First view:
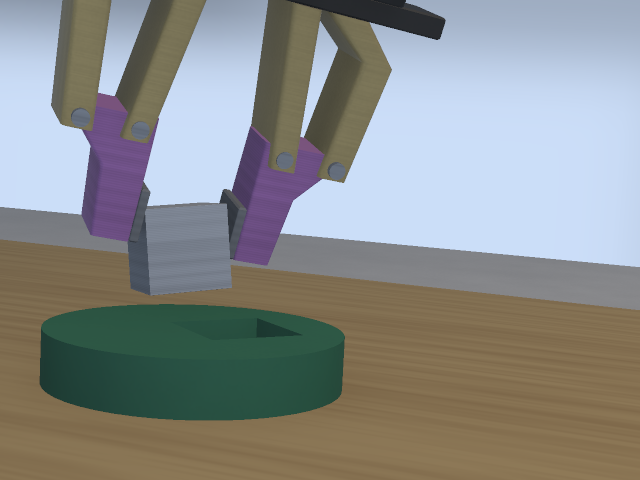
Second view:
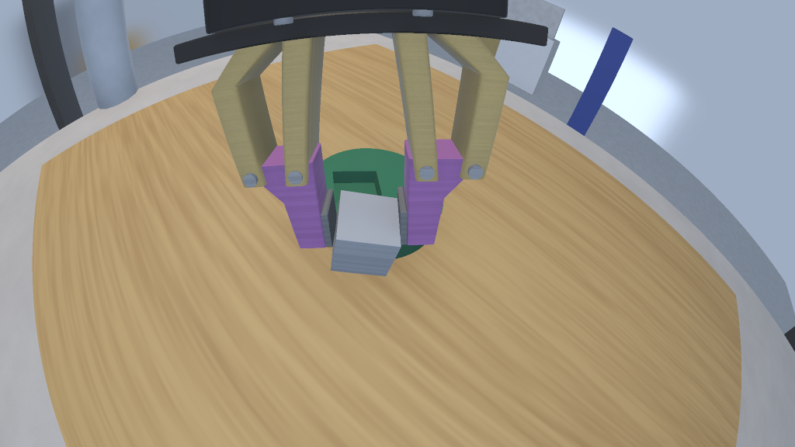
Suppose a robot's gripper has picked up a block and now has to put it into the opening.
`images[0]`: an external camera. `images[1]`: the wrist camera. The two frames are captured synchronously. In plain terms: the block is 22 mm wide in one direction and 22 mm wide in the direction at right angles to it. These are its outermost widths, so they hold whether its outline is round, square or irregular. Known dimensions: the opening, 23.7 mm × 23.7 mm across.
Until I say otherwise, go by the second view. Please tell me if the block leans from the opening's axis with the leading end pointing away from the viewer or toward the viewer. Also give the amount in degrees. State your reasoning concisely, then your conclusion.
If it were straight, the block would be seen about 36° from end-on
It's seen about 33° from end-on
Its upper end leans 36 - 33 = 3° toward the viewer, so its leading end points away from the viewer
Answer: 3 deg away

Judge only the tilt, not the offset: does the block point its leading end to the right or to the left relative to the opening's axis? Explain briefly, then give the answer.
Leading end at (359, 250)
20 mm back along its center line: (368, 220)
If it were straight, that would be at (363, 217)
The difference has a component of 4.9 px to the right
At about 2.79 px/mm, that's 4.9 / 2.79 = 1.8 mm
Its upper end leans asin(1.8 / 20) = 5° that way, so its leading end points to the left
Answer: left

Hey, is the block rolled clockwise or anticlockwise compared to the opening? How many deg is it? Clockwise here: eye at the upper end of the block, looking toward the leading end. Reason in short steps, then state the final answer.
Across its leading end, its midline runs from (332, 246) to (385, 252)
Matched to the opening, that would run from (332, 250) to (385, 249)
So it's rolled about 8° clockwise
Answer: 8 deg clockwise

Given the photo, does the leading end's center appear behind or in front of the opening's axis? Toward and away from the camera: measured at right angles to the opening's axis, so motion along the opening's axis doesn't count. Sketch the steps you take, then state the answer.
The second view: leading end at (359, 250), opening at (357, 185)
The first view: leading end at (180, 288), opening at (235, 328)
Let g be the gap along the axis, d the offset away from the second view's camera, and s the offset to the right in the second view
s ≈ 4.4 mm
In the second view it looks -25.8 mm out along the axis: 0.74 g + 0.67 d - 0.01 s = -25.8
In the first view it looks 10.1 mm out along the axis: 0.98 g - 0.17 d - 0.05 s = 10.1
Solving: g = 3.2 mm, d = -42.0 mm
Answer: in front
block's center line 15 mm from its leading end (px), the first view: (176, 232)
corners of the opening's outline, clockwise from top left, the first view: (170, 322), (257, 318), (303, 335), (212, 340)
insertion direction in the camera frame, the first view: [-0.05, 0.99, 0.10]
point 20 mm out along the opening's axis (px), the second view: (360, 154)
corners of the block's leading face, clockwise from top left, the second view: (334, 225), (384, 231), (385, 276), (330, 270)
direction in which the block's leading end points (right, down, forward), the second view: [-0.25, 0.59, 0.77]
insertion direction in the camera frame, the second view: [-0.16, 0.66, 0.74]
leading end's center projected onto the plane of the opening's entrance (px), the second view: (358, 254)
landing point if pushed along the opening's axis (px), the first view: (179, 300)
